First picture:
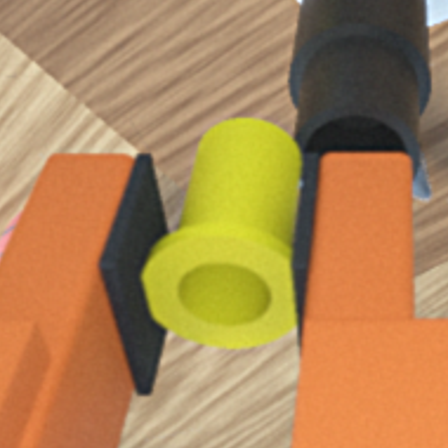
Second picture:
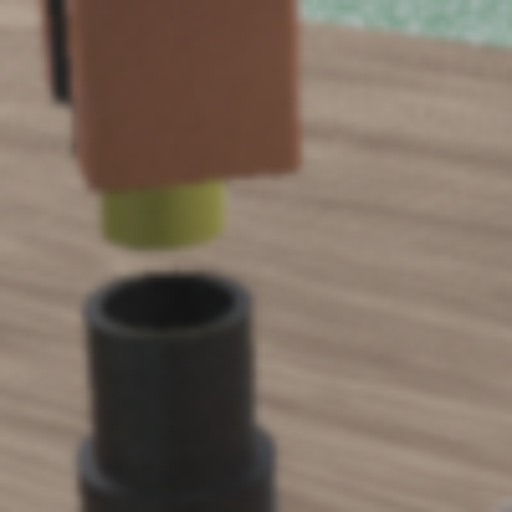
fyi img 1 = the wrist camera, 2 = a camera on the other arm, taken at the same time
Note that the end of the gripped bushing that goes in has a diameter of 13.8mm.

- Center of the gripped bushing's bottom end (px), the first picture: (249, 159)
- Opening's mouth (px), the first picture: (355, 158)
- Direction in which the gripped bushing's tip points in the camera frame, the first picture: [-0.01, -0.65, 0.76]
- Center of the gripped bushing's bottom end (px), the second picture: (163, 227)
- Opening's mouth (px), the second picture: (167, 303)
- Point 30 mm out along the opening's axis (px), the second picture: (155, 24)
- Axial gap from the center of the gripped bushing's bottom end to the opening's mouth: 2.9 mm
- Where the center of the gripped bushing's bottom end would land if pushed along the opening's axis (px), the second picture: (164, 252)
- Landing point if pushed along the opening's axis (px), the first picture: (252, 146)
